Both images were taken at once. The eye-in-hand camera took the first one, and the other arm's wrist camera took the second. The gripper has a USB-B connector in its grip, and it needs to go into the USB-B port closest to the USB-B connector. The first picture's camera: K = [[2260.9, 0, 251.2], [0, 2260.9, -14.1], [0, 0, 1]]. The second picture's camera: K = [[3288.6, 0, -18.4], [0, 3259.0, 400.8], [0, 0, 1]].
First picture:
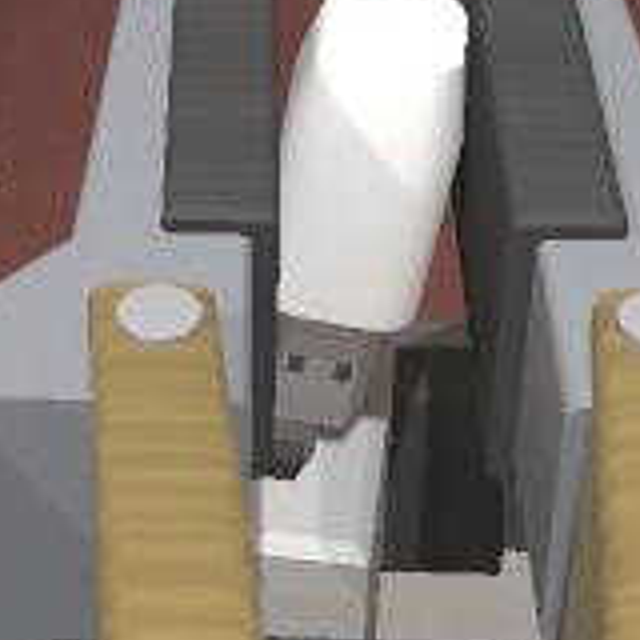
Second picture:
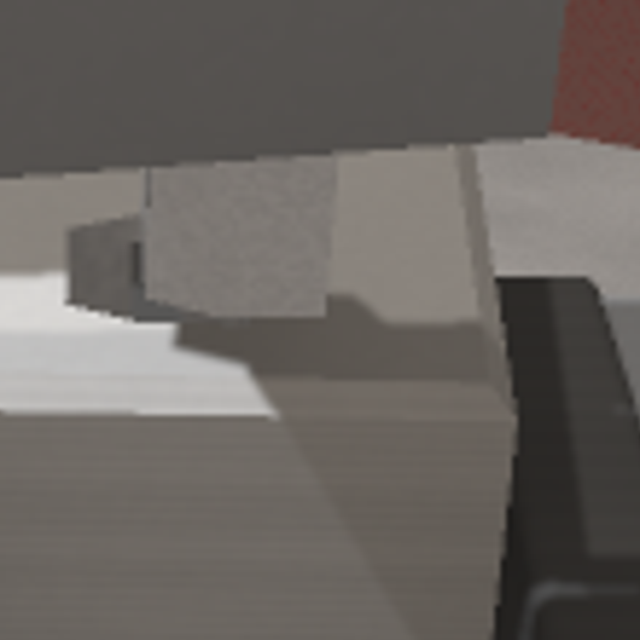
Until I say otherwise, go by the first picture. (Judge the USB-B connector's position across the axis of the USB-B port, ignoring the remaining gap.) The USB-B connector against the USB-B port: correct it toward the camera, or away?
toward the camera

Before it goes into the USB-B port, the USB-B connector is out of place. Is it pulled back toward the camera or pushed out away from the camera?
Pushed out

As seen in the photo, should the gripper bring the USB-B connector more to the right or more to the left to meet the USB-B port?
It should bring it more to the left.

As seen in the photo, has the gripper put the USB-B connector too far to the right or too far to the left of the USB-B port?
It has put it too far to the right.

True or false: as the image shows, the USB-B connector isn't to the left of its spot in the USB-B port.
True

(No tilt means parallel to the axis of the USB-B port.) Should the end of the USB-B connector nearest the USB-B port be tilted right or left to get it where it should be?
right

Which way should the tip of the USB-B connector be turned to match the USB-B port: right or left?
Right
